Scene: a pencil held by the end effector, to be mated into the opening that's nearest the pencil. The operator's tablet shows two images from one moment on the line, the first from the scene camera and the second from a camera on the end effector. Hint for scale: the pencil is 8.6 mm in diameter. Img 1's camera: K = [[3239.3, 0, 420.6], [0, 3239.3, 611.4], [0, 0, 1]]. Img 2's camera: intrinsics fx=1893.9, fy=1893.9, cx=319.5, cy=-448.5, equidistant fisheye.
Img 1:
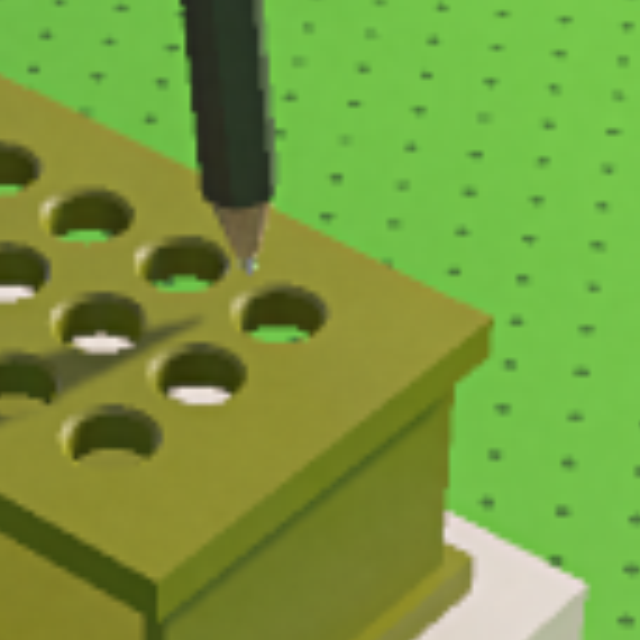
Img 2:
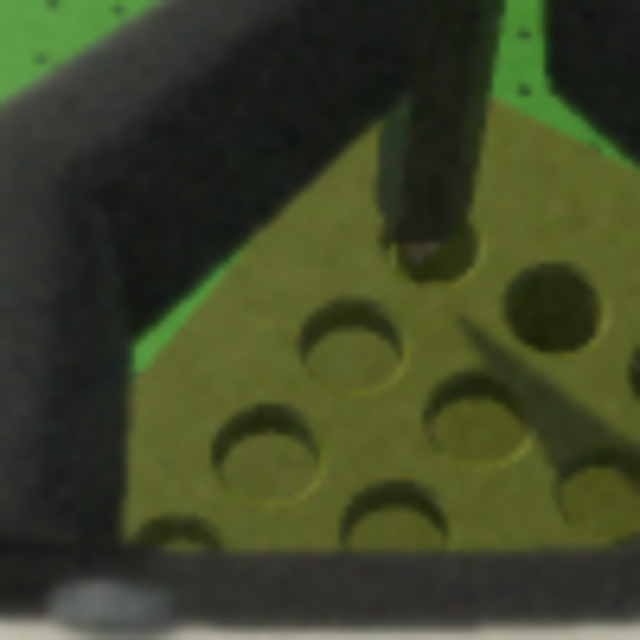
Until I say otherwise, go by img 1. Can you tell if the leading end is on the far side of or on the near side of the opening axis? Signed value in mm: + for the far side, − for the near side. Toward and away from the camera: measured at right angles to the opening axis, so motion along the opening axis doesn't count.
2
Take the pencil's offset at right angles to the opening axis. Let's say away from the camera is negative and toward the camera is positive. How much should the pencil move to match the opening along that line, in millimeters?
+2 mm
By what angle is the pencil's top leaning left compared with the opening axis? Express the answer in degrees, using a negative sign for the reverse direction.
5.1
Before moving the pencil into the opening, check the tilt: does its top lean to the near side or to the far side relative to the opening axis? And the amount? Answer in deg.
Far side, 0.8°
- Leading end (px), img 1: (248, 273)
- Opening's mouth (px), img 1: (279, 312)
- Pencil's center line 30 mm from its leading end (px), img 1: (225, 29)
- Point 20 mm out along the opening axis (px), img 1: (283, 156)
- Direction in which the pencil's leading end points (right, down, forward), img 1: [0.04, 0.74, 0.67]
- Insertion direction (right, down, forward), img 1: [-0.05, 0.74, 0.68]
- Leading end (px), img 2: (416, 256)
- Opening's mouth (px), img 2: (433, 241)
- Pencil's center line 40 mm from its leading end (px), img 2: (442, 39)
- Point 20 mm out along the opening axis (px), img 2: (447, 129)
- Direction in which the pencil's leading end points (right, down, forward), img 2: [-0.01, 0.71, 0.70]
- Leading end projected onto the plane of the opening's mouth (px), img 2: (414, 273)
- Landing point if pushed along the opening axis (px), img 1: (248, 299)
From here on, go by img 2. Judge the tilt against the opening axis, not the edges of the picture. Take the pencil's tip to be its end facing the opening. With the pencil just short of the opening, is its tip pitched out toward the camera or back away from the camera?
Back away from the camera
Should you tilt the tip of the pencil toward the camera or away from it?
toward
